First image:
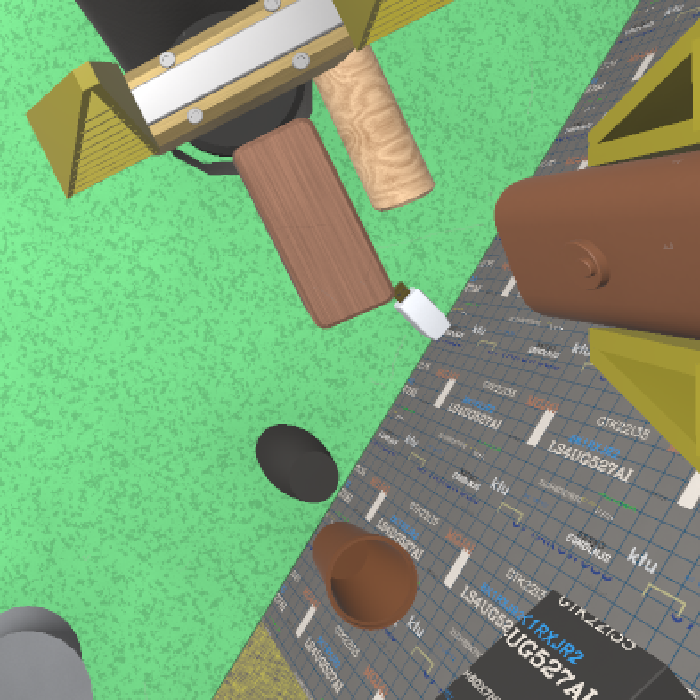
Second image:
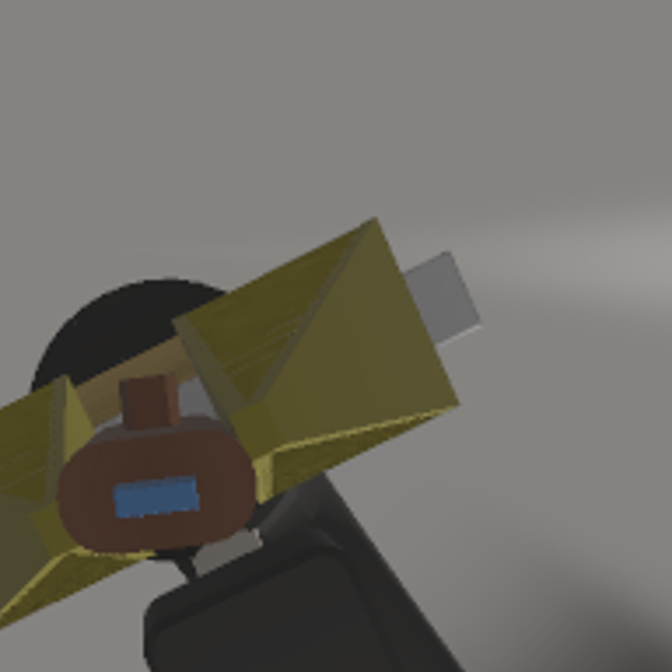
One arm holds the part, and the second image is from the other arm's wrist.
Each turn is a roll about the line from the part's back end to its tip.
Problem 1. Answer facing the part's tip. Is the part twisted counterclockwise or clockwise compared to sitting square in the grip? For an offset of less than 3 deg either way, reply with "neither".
clockwise
